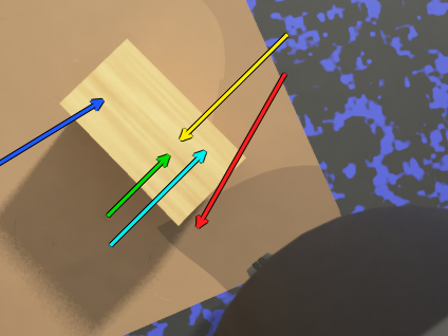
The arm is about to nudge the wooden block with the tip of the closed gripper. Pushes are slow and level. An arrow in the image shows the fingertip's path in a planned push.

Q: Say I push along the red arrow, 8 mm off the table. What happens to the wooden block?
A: It slides, and turns clockwise by about 40° (seen from above).
